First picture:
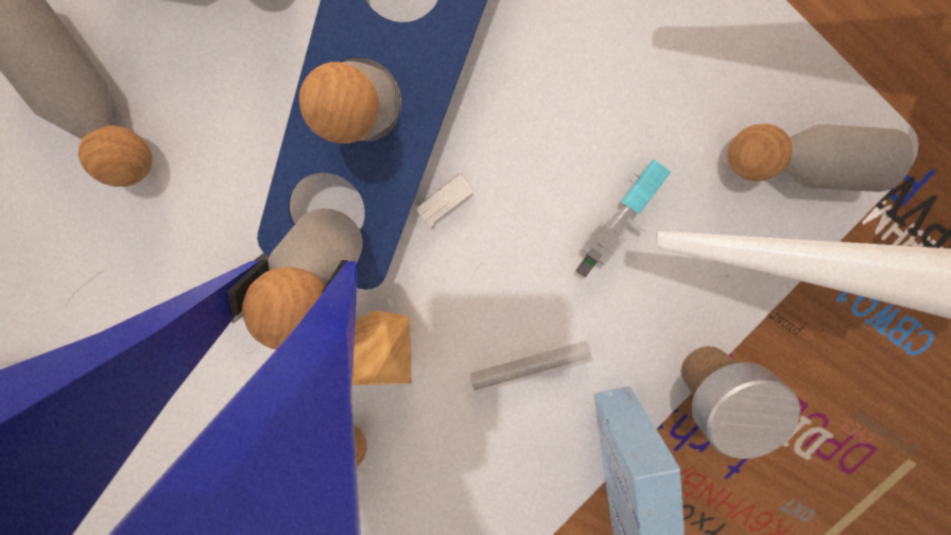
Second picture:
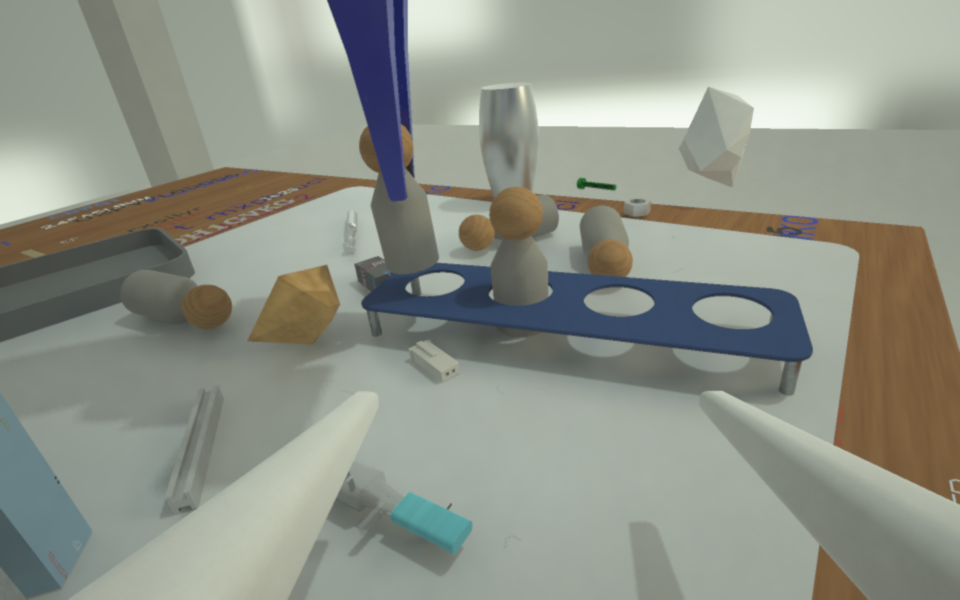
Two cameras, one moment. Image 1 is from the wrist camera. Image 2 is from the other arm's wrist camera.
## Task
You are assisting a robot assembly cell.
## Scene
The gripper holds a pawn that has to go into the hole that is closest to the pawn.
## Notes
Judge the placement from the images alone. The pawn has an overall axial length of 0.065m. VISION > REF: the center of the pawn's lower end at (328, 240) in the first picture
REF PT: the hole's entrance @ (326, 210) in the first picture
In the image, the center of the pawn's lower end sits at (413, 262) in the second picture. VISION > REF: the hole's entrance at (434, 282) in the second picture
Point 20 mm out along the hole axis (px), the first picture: (313, 223)
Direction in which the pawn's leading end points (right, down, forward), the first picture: [-0.07, -0.39, 0.92]
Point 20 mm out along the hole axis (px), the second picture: (429, 243)
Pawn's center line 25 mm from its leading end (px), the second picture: (401, 212)
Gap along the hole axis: 12 mm
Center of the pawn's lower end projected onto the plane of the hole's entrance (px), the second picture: (416, 286)
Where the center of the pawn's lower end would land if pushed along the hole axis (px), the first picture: (335, 231)
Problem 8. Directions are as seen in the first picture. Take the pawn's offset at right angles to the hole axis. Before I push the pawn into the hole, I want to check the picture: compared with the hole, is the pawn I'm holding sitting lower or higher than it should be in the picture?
lower
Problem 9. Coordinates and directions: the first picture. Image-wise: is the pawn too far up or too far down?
Too far down
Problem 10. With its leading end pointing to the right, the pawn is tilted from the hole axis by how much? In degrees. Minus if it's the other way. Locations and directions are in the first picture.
-1
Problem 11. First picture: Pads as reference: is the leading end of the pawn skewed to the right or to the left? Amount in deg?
Left, 1 deg
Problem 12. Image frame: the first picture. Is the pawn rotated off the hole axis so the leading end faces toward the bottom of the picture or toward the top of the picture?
Up
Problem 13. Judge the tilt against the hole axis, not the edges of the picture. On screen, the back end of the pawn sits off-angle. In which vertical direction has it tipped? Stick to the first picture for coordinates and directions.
Down
